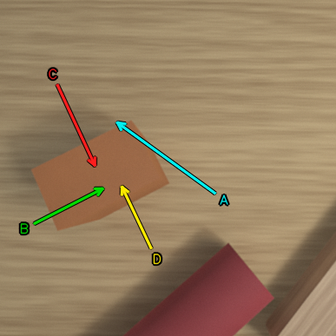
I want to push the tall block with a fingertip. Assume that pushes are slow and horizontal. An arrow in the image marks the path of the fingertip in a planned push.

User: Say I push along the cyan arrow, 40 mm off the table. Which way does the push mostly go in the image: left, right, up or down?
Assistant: left

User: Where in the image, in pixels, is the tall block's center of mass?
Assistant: (113, 177)

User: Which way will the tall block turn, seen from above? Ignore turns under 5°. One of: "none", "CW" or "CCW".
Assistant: CCW
